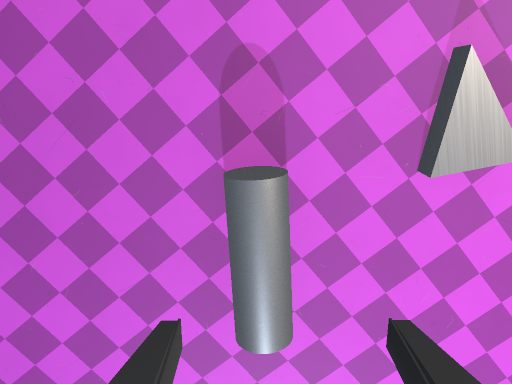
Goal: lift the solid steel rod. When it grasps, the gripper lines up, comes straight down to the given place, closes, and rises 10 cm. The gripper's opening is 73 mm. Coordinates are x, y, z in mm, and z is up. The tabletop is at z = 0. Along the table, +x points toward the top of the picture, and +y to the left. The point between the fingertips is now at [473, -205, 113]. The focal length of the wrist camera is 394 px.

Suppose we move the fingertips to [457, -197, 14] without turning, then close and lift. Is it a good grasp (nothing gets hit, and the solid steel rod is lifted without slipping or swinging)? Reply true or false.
true
